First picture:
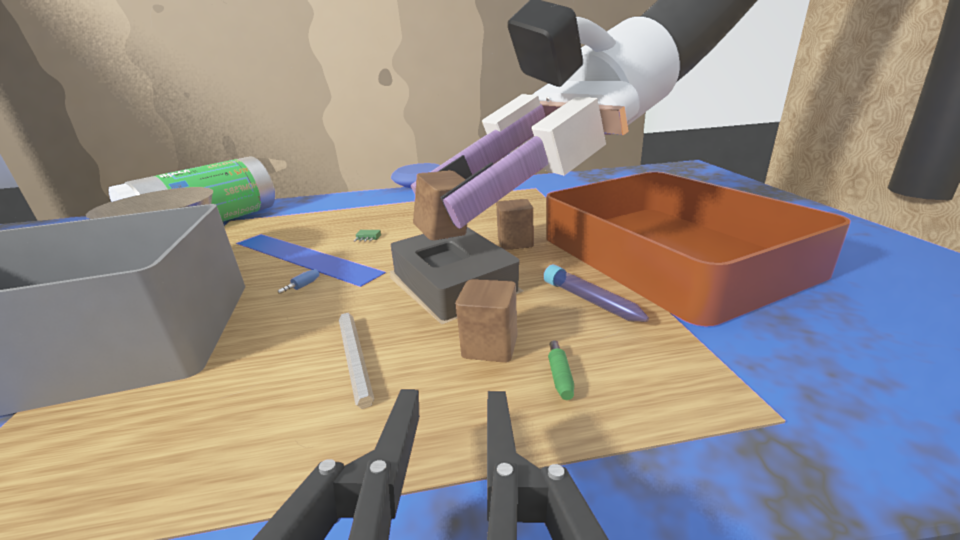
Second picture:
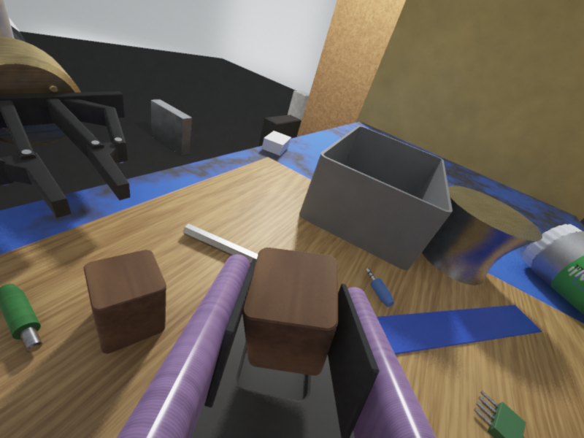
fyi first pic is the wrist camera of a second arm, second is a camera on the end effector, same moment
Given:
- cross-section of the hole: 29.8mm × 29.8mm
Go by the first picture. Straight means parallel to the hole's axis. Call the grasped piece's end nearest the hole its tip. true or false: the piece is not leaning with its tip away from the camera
false
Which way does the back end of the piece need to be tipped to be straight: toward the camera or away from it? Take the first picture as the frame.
The back end needs to be tipped away from the camera.
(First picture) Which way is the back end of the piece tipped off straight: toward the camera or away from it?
The back end is tipped toward the camera.
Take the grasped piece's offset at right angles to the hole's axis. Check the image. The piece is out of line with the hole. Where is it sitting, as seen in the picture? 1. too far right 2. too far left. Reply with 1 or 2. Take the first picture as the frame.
2
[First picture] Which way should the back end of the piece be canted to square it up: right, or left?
It should be canted left.
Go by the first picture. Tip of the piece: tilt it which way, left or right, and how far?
10° to the right
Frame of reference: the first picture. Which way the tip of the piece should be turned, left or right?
It should be turned to the right.
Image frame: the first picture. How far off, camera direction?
1.3 mm too far from the camera.
